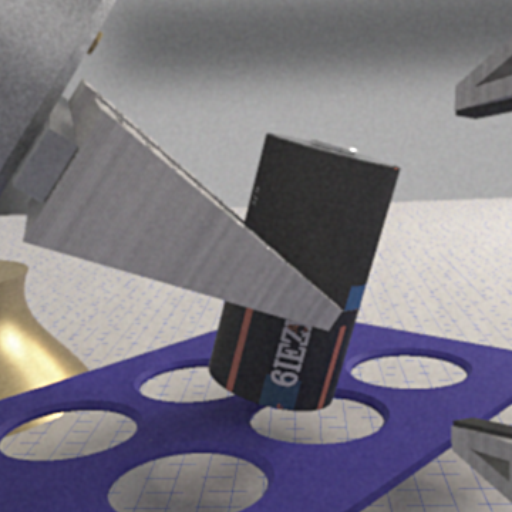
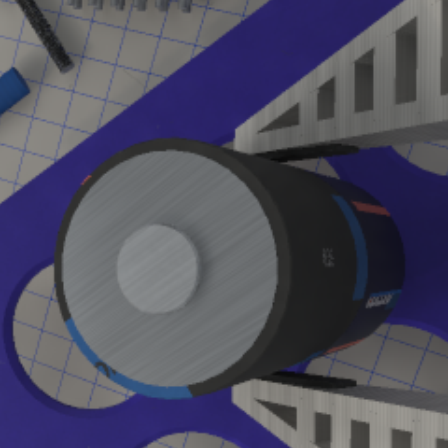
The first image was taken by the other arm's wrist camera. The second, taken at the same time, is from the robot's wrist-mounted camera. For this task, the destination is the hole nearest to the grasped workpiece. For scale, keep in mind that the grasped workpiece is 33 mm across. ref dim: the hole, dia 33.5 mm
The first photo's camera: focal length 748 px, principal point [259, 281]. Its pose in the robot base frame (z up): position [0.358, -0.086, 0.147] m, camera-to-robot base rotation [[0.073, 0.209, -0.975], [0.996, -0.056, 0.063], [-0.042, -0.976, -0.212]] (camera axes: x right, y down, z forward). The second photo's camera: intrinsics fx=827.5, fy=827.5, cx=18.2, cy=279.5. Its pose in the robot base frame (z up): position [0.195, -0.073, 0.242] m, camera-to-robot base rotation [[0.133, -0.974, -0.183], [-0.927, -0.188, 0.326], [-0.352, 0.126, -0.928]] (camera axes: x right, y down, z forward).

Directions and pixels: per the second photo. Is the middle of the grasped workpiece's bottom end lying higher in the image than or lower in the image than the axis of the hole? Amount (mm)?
Lower, 7.4 mm
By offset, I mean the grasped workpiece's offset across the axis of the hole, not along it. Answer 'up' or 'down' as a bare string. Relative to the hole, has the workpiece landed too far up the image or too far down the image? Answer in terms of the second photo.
down
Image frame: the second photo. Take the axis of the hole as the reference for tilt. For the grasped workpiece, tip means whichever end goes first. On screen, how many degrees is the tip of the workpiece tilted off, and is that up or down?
4.9°, down
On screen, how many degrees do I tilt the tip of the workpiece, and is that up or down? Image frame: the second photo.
4.9°, up
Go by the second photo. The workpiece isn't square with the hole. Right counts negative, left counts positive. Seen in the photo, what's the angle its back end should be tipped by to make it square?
-15.7°
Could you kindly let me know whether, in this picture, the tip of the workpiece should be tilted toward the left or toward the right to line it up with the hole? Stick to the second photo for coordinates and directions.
The tip should be tilted toward the left.
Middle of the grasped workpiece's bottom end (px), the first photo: [270, 382]
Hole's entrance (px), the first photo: [316, 412]
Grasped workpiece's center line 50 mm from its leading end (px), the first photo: [321, 194]
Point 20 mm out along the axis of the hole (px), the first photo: [314, 336]
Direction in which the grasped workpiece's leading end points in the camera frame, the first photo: [-0.24, 0.94, 0.23]
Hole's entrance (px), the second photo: [258, 221]
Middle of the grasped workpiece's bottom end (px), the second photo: [309, 265]
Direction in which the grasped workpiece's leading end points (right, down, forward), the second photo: [0.59, -0.02, 0.81]
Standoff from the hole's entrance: 6.6 mm
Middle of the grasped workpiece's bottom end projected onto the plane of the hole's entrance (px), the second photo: [310, 261]
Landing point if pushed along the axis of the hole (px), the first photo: [271, 406]
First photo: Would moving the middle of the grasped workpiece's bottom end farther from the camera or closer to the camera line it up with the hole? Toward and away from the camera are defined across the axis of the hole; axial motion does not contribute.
Closer
